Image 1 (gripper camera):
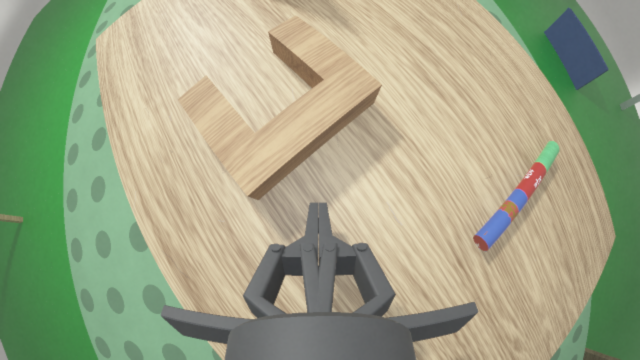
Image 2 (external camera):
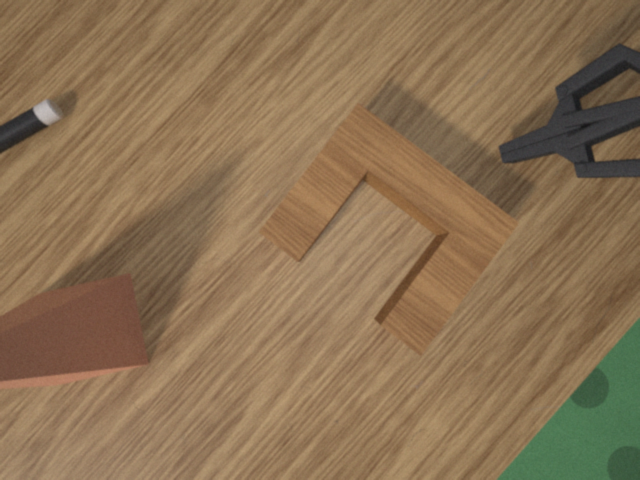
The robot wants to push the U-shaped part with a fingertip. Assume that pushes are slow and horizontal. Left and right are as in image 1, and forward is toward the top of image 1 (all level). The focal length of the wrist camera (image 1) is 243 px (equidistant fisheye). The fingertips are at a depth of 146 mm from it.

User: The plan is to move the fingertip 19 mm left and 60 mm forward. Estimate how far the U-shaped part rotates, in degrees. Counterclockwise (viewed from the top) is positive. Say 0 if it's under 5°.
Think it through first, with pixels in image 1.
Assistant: The push goes from (318, 213) to (289, 121).
In image 1, it goes mostly up.
The center of mass is at (282, 103).
The push's line passes through the center of mass.
Pushing up, through the center of mass, slides it with almost no turn.
Answer: 0

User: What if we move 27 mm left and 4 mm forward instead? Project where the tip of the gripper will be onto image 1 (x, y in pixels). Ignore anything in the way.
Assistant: (274, 206)

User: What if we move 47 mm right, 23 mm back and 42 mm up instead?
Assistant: (420, 257)

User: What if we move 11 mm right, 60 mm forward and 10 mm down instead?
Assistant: (333, 126)

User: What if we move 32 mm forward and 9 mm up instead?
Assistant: (318, 157)
